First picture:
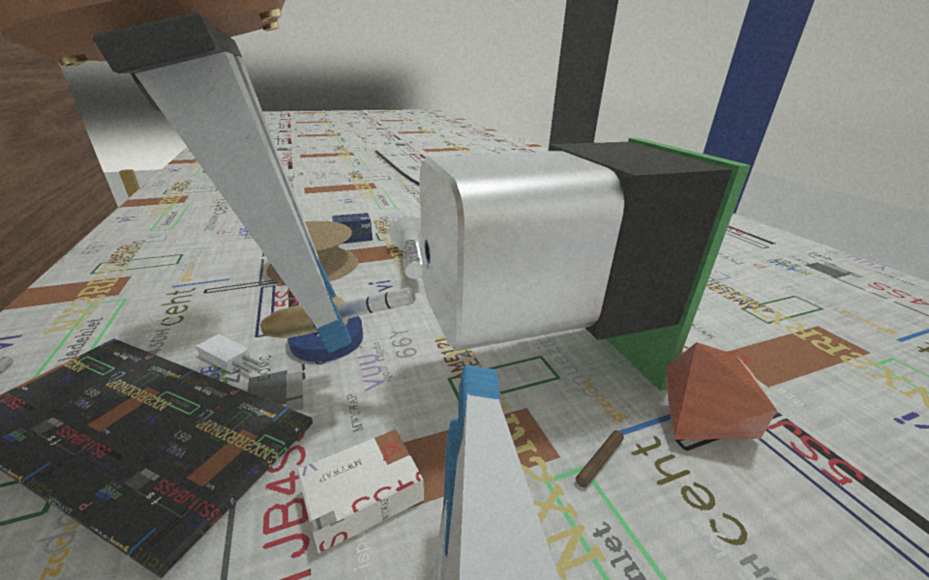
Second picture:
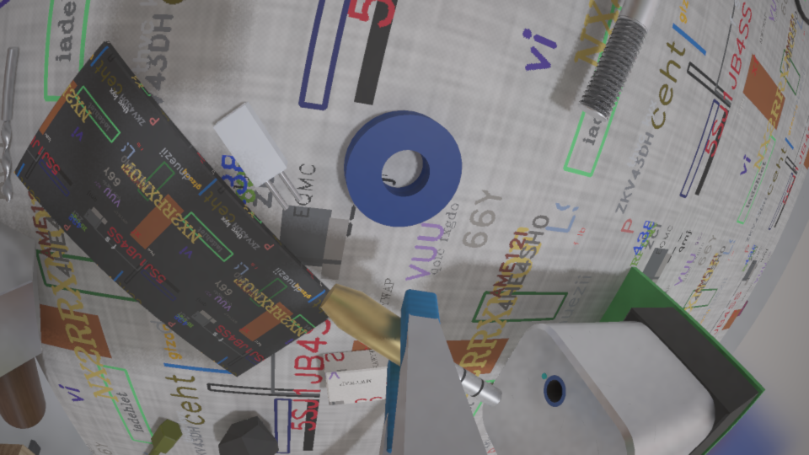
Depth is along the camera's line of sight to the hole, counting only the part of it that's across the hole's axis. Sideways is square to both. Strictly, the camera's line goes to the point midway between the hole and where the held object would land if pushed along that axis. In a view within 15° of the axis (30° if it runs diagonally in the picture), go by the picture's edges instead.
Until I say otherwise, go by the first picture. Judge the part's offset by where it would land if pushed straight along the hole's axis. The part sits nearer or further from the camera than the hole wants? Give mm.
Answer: Nearer, 7.9 mm.
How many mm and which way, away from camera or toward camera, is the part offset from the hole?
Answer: 7.9 mm toward the camera.
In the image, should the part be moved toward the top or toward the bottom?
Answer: Top
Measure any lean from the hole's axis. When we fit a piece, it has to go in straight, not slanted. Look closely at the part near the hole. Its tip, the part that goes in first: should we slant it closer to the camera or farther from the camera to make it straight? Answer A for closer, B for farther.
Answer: B
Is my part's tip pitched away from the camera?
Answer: No.
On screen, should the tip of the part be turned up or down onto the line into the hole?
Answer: down
